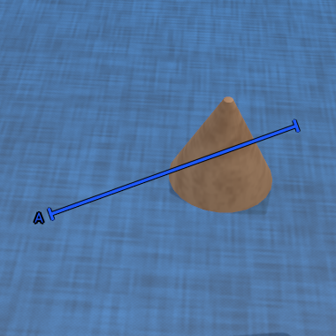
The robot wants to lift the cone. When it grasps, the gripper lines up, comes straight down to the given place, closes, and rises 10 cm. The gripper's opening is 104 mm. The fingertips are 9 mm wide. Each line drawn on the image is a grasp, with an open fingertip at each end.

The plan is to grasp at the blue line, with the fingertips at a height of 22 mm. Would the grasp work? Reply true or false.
false
